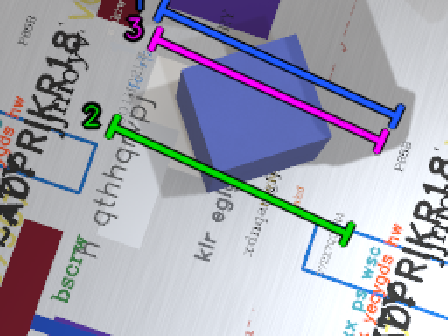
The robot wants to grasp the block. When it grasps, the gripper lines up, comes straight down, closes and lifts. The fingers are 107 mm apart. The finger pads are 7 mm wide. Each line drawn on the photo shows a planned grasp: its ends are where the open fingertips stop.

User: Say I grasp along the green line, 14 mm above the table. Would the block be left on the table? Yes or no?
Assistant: Yes
